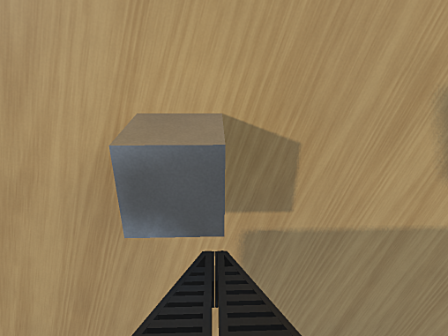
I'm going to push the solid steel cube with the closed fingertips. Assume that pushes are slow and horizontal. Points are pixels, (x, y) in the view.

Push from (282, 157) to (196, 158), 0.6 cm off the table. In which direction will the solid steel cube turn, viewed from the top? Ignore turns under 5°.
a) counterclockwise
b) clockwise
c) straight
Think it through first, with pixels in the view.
In the view, it goes mostly left.
The center of mass is at (177, 170). Projected to the push's height, it's at (180, 158).
The push's line passes through the center of mass.
Pushing left, through the center of mass, slides it with almost no turn.
Answer: c
